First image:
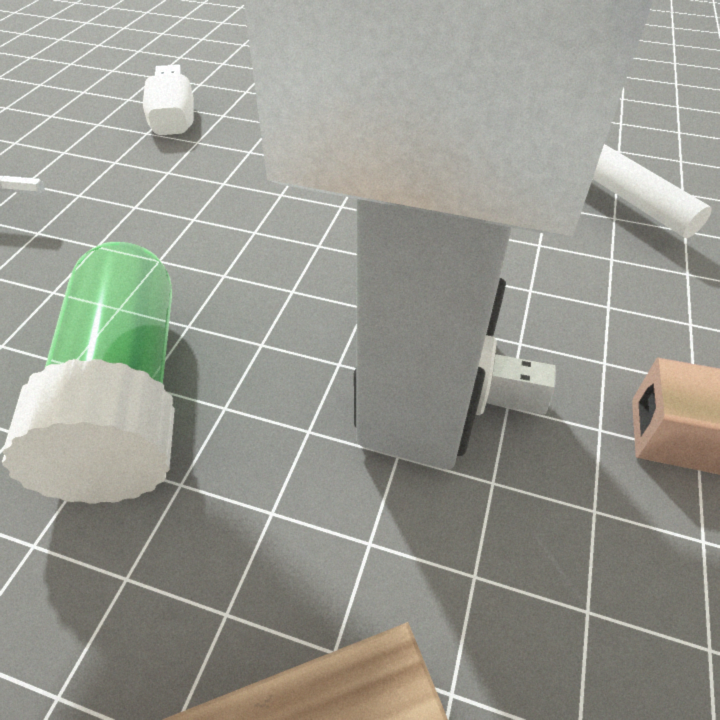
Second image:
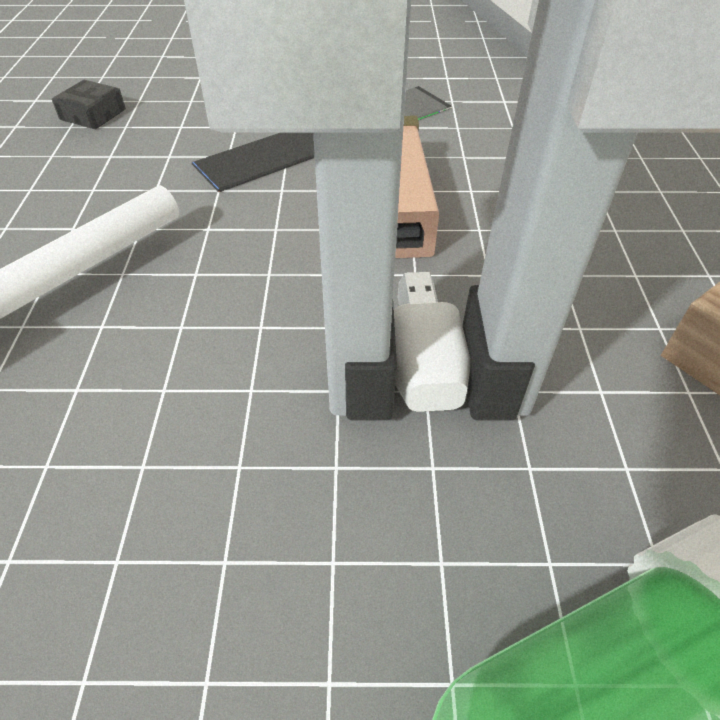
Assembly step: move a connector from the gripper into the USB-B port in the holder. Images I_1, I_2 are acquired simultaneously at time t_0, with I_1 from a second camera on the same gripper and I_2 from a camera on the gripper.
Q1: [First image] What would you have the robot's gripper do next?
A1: It's lined up and straight, so push it straight in.

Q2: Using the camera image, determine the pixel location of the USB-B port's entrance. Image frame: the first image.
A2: (647, 407)

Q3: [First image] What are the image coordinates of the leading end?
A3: (551, 388)

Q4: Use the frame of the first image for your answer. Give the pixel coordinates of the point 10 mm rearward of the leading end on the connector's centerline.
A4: (499, 378)

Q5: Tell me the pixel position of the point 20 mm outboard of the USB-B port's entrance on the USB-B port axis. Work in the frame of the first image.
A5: (540, 387)

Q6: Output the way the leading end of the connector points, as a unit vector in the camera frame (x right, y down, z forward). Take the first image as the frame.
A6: [0.97, 0.19, -0.16]

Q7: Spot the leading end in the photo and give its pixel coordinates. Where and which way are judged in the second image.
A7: (415, 283)

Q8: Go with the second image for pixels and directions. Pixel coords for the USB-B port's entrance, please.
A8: (407, 235)

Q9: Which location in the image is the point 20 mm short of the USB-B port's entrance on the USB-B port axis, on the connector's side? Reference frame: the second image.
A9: (417, 290)

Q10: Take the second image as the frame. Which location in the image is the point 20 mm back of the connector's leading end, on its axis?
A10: (427, 348)

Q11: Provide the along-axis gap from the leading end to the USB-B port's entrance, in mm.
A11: 18.0

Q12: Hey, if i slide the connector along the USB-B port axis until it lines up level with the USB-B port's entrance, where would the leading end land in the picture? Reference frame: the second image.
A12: (406, 235)

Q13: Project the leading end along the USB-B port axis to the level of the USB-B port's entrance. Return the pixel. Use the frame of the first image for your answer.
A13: (647, 406)
